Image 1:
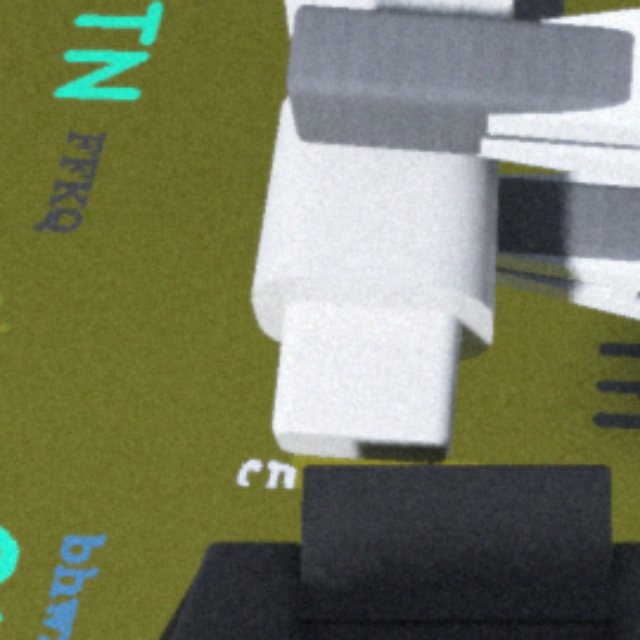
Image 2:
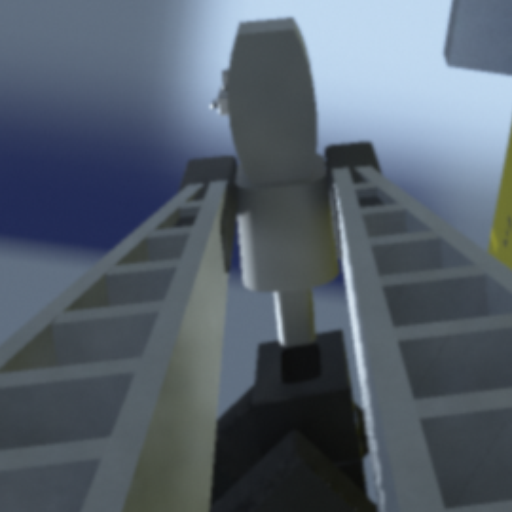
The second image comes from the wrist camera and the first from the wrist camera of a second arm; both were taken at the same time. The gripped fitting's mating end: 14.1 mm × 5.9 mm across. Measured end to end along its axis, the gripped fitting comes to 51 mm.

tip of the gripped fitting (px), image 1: (361, 448)
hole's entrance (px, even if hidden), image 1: (456, 486)
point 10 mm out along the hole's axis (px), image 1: (456, 364)
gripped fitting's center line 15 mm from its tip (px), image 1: (378, 272)
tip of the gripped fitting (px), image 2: (297, 326)
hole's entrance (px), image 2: (300, 362)
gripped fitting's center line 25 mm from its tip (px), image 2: (282, 182)
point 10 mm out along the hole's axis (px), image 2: (290, 303)
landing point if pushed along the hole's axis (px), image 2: (300, 344)
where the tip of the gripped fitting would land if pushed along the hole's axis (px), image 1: (361, 486)

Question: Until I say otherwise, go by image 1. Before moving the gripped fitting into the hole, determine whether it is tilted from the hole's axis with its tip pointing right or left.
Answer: left

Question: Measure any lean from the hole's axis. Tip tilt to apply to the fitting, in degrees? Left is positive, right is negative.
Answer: -5°

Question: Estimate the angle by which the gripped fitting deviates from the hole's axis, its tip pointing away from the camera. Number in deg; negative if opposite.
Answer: -3

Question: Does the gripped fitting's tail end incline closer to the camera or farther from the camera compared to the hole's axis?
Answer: farther

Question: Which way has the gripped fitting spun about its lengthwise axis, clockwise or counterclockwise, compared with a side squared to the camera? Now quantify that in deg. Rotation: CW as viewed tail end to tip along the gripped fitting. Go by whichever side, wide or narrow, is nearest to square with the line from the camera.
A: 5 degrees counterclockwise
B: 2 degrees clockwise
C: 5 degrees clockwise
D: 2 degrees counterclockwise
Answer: C

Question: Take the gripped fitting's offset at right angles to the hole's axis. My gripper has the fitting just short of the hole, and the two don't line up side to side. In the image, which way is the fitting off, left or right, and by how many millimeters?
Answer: Left, 8 mm

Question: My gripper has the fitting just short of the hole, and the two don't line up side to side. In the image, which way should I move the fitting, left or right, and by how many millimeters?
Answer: Right, 8 mm
